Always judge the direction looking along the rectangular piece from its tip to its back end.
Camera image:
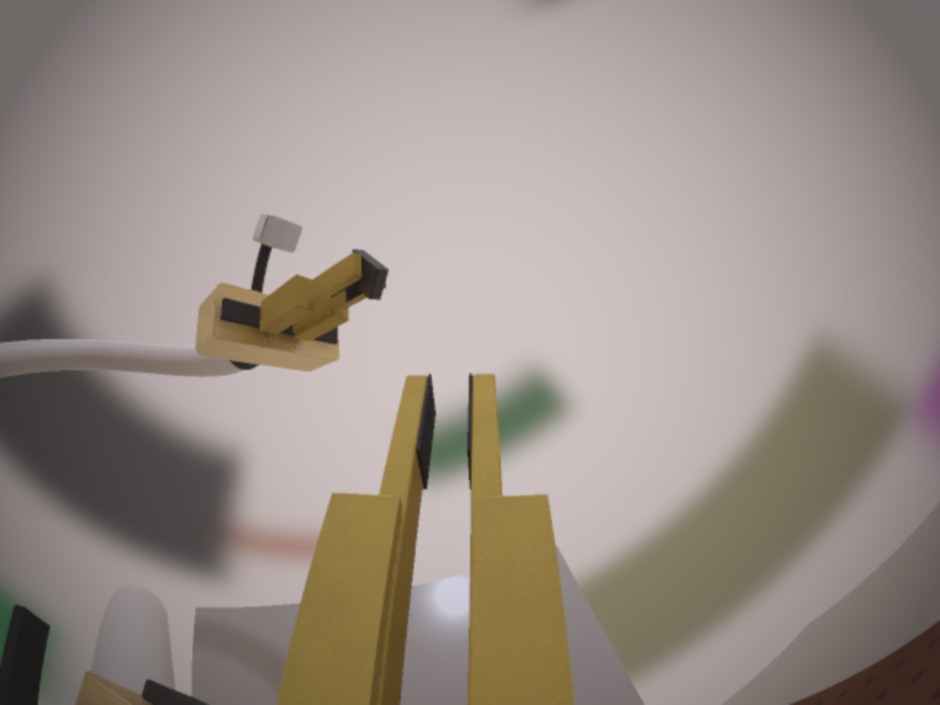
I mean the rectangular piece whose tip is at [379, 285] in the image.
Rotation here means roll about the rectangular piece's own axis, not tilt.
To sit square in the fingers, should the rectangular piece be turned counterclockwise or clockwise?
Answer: clockwise
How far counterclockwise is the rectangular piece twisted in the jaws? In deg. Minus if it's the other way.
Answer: 16.1
